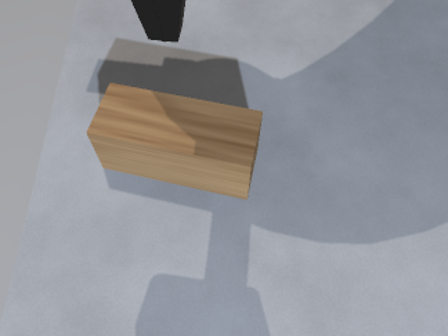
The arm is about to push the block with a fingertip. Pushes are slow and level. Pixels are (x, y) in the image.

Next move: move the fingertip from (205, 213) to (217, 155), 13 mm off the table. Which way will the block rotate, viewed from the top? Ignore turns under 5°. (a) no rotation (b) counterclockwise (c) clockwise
b
